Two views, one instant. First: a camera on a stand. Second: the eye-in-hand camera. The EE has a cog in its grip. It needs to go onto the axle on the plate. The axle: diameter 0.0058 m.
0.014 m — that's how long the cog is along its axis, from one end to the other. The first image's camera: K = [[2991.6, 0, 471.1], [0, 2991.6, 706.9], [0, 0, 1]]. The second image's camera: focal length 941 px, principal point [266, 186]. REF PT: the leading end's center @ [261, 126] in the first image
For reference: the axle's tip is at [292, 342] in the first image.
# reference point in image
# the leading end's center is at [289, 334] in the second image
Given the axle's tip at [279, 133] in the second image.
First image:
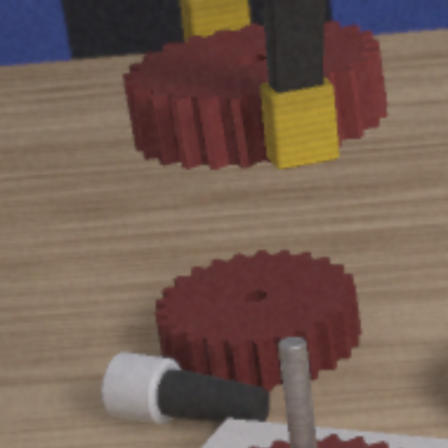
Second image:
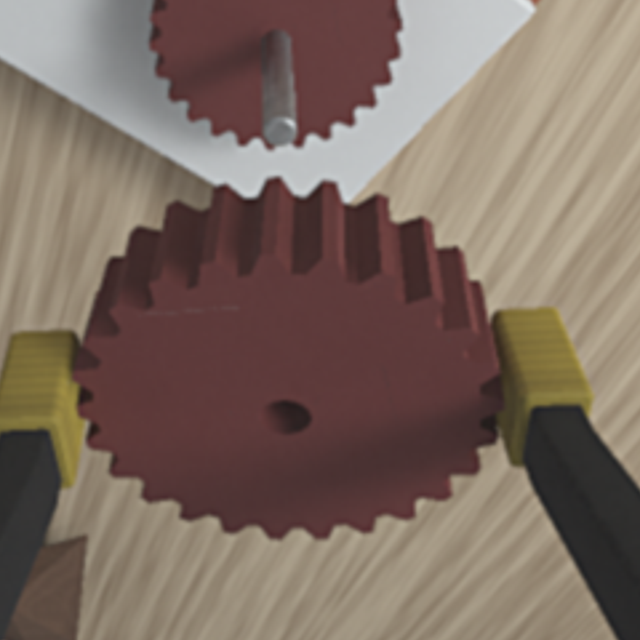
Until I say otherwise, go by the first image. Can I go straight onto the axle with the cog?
No. Swing the cog's tail end 3° right and 3° to the near side, pivoting on its leading end. Move the cog 1 mm right. Then guide it straight on.
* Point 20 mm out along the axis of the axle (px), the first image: [282, 252]
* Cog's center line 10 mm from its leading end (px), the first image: [253, 77]
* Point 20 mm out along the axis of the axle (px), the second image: [282, 201]
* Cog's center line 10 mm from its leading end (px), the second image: [286, 393]
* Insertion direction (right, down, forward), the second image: [-0.01, -0.57, 0.82]
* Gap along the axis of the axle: 48 mm
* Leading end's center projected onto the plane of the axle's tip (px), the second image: [280, 140]
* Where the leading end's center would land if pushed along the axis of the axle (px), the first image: [285, 343]
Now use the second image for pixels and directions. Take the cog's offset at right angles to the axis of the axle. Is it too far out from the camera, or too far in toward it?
Too far out from the camera, 1 mm.
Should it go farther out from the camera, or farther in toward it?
Farther in toward the camera, 1 mm.
